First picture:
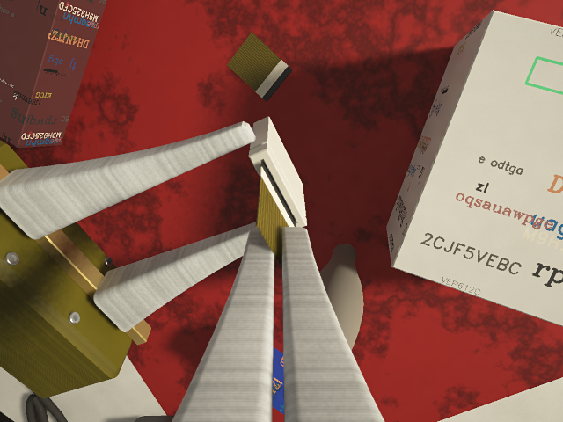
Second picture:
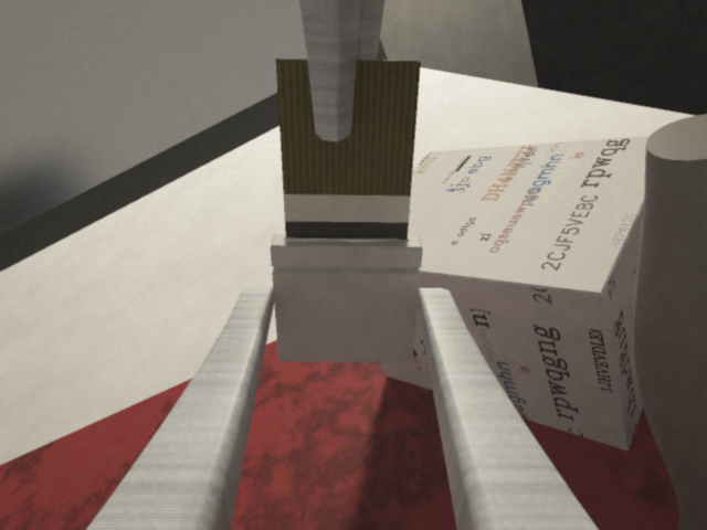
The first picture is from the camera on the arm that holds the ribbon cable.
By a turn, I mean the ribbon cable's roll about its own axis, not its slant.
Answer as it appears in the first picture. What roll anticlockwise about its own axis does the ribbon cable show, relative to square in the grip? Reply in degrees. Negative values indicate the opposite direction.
25
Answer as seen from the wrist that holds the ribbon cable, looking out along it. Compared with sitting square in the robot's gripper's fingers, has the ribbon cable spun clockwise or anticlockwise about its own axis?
Anticlockwise
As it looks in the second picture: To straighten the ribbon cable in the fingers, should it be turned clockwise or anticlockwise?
Clockwise
